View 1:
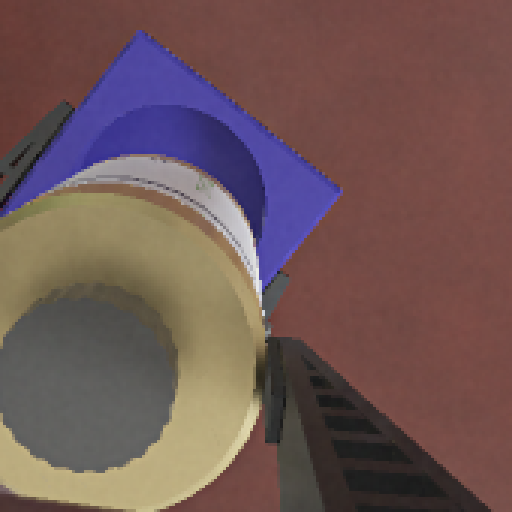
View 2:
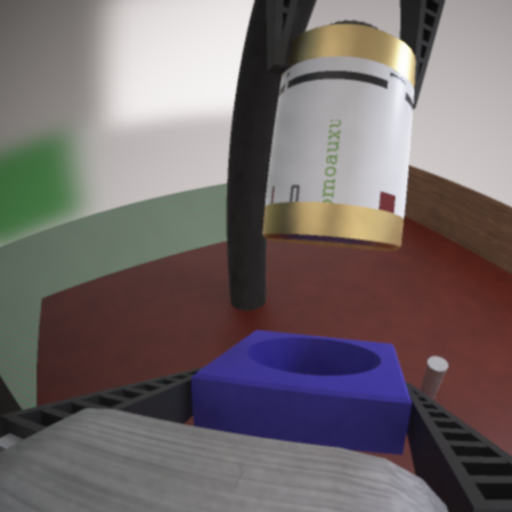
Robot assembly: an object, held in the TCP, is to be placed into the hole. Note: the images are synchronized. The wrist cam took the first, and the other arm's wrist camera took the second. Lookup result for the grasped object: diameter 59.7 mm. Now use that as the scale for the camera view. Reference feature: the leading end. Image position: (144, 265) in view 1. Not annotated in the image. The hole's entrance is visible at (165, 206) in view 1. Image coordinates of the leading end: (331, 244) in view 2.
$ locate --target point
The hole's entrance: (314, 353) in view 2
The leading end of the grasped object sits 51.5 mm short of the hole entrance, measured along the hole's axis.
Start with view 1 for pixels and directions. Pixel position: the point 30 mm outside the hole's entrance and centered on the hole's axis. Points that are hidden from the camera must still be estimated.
(157, 219)
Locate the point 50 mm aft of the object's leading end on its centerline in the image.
(122, 308)
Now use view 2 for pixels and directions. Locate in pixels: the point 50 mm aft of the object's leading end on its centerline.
(342, 135)
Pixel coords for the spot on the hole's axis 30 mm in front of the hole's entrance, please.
(319, 290)
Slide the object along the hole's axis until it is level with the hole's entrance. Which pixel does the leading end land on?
(321, 359)
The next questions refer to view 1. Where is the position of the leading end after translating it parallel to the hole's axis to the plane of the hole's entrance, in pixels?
(160, 234)
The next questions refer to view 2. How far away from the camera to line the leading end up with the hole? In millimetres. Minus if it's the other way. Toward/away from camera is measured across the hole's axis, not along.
8.4
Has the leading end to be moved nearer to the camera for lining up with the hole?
no
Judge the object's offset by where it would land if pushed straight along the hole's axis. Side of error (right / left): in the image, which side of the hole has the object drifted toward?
Right
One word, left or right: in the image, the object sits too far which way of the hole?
right
